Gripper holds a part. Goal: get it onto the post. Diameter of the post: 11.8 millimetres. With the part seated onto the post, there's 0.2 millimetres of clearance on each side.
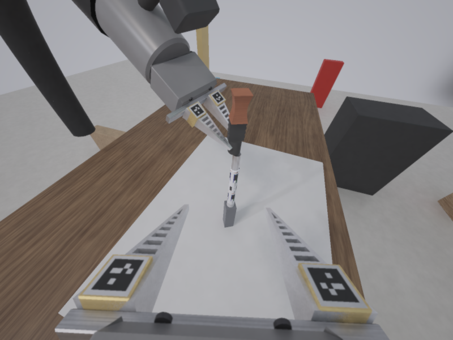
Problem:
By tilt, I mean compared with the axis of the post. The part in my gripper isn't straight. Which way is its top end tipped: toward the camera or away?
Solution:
Toward the camera.
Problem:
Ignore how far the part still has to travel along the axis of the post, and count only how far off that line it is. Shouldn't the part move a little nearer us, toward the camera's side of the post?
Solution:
Yes
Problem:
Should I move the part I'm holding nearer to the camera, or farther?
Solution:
I should move it nearer.
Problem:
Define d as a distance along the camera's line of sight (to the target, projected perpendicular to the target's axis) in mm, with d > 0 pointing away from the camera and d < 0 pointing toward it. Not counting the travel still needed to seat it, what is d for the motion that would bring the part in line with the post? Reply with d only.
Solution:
-4.8
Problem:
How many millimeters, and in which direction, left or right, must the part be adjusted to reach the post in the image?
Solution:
4.6 mm, right
